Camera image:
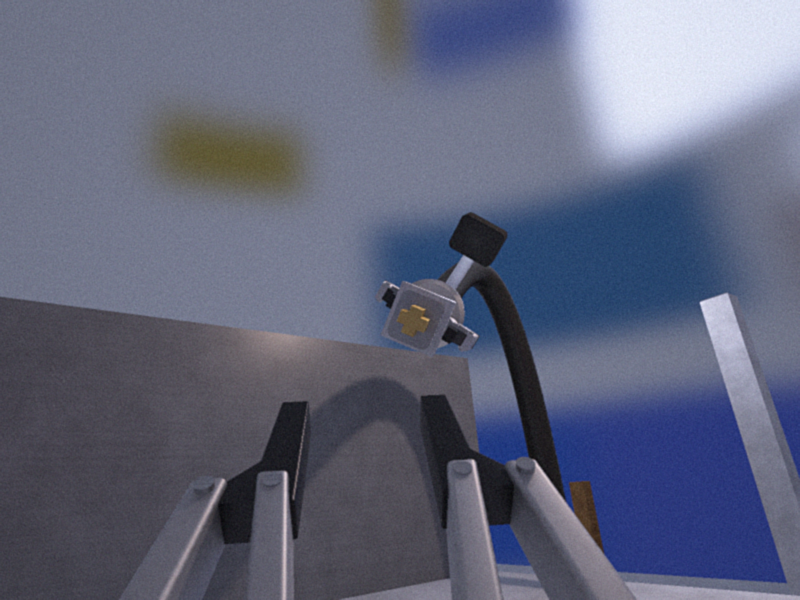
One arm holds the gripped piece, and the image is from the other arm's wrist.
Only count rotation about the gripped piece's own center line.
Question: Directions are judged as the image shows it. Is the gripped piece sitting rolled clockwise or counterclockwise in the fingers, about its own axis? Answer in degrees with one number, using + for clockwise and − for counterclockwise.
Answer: -8
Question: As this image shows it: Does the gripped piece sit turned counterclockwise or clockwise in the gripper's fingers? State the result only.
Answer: counterclockwise
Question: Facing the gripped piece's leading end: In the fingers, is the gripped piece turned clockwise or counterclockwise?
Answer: counterclockwise
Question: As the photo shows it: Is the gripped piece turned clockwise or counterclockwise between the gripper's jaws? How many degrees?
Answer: counterclockwise, 8 deg
